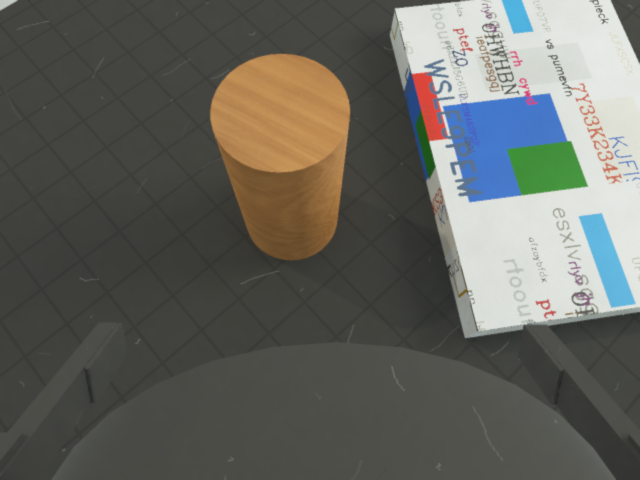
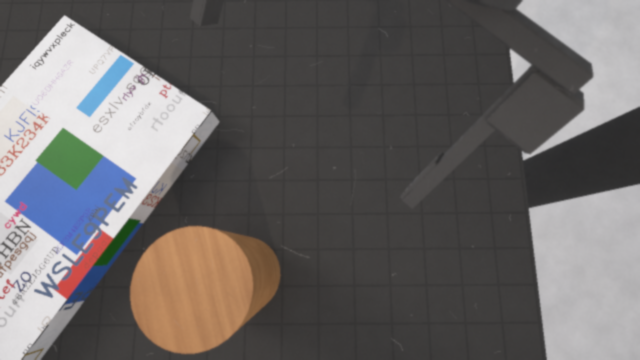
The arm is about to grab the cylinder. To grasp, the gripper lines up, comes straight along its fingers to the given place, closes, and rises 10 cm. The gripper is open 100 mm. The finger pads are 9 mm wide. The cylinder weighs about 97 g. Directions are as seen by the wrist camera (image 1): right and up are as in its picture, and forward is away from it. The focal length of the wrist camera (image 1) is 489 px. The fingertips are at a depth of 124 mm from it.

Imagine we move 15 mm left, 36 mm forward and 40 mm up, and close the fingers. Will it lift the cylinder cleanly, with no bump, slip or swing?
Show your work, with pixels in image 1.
Open fingertips: [123, 192] and [429, 194]
Their height above the table: 88 mm
Way in: clear.
Between the pads: nothing. They close 2 mm to the side of it.
Answer: No

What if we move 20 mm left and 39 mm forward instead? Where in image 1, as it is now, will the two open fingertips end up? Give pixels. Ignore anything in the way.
[111, 315] and [412, 316]

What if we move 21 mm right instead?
[210, 338] and [604, 340]
